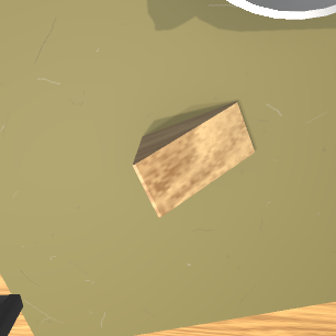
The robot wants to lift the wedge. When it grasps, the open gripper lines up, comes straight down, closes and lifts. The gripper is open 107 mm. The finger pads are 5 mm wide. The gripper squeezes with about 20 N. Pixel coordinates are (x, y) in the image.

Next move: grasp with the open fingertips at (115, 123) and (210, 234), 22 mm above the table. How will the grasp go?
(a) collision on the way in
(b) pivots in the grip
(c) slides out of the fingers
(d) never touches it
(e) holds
e
